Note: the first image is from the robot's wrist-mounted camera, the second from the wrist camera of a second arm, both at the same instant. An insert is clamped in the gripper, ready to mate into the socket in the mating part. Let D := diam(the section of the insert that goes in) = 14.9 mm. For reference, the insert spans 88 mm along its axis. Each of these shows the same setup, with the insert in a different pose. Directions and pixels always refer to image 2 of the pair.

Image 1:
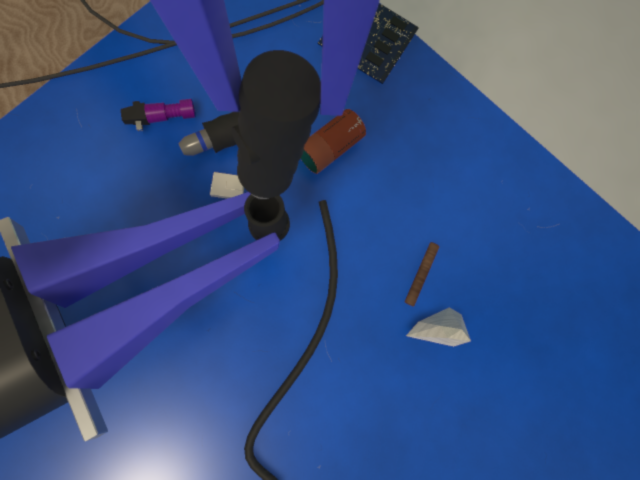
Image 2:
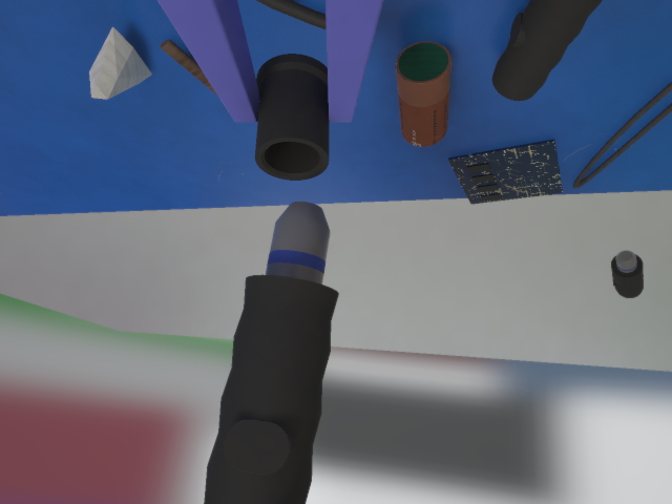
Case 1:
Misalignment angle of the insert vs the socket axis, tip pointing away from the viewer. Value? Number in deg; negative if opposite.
-8
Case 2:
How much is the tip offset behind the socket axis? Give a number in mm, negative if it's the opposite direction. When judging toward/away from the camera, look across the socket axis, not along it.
2.4

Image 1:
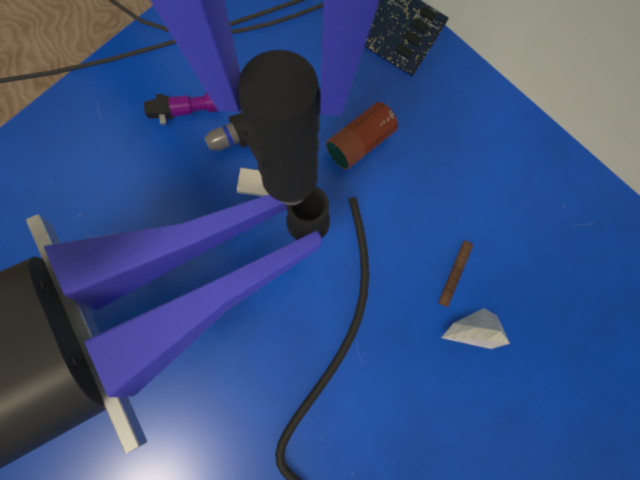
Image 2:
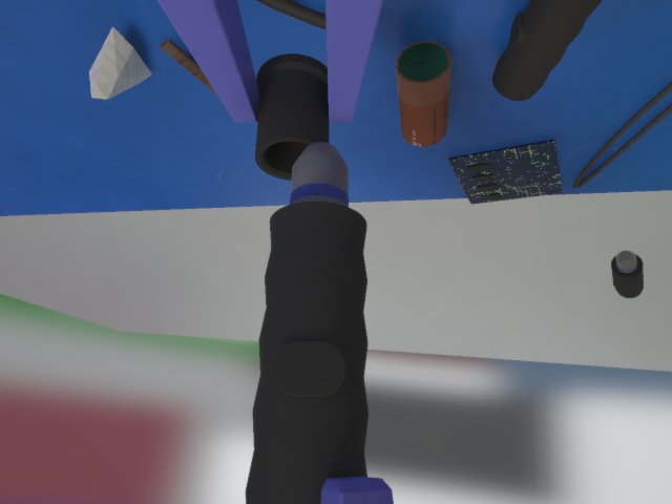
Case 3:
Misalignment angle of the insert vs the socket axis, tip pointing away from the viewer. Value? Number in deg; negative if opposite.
0
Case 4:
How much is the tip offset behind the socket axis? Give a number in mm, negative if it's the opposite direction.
-4.7
